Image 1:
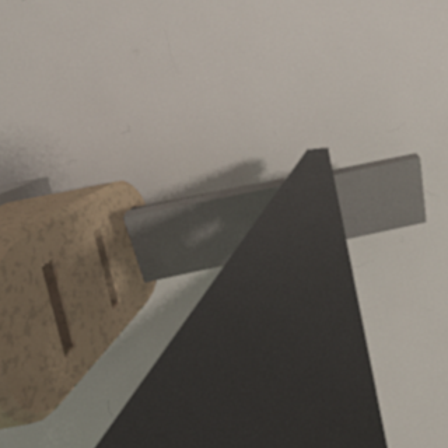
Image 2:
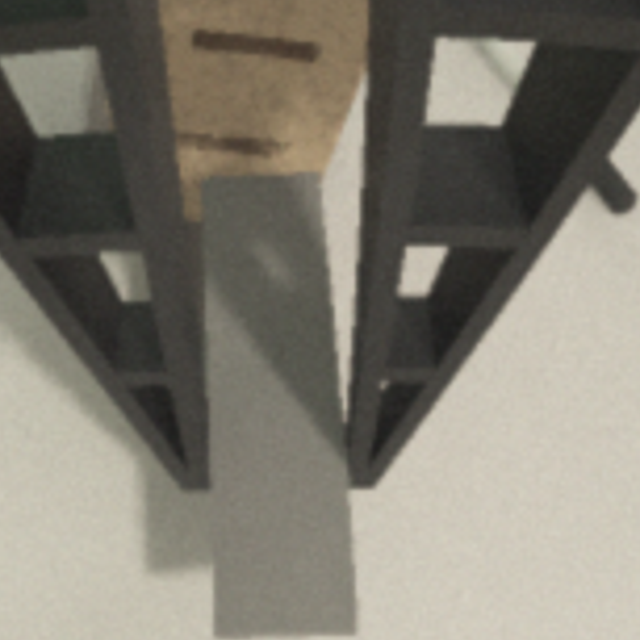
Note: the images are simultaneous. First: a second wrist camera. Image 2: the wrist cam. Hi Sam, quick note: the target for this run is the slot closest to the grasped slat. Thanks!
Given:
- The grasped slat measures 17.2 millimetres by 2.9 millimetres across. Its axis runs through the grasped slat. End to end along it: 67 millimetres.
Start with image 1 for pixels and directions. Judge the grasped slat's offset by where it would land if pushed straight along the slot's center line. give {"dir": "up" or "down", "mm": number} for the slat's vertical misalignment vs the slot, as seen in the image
{"dir": "up", "mm": 3.2}
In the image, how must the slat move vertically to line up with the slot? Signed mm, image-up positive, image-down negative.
-3.2 mm
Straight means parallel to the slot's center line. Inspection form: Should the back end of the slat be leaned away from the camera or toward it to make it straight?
The back end should be leaned 8° toward the camera.
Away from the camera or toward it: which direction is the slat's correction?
Away from the camera.
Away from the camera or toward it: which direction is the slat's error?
Toward the camera.
